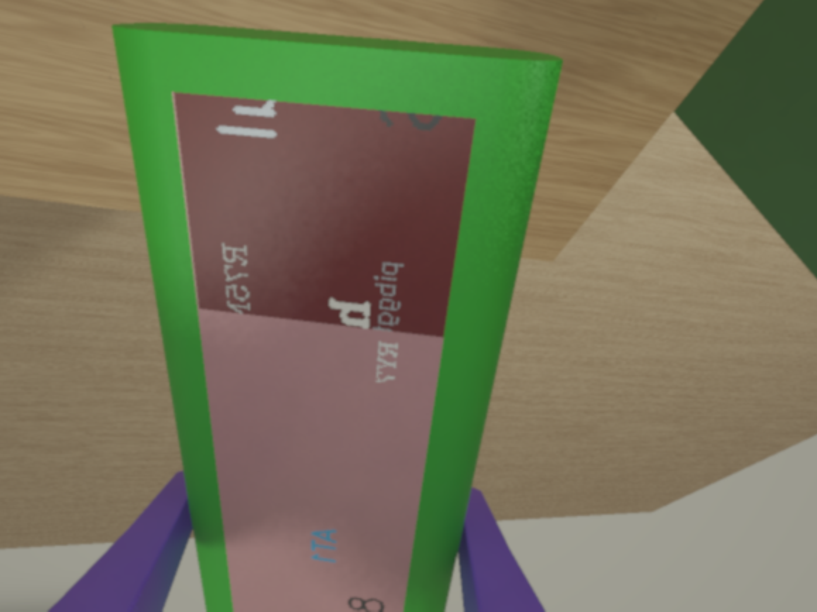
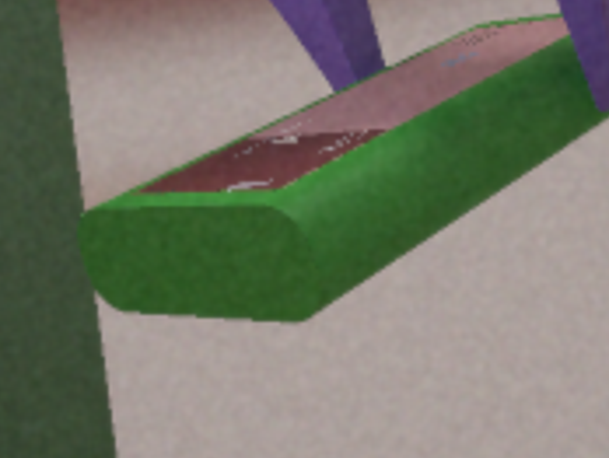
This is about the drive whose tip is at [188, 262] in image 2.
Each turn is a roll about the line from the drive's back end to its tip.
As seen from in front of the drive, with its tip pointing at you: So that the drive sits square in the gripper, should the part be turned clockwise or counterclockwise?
counterclockwise
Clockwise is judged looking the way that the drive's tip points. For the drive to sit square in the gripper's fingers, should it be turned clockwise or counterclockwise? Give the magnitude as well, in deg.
clockwise, 5°
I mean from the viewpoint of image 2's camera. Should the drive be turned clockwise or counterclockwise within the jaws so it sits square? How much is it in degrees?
counterclockwise, 5°
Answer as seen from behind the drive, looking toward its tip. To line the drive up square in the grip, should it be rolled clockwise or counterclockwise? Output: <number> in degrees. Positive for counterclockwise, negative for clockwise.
-5
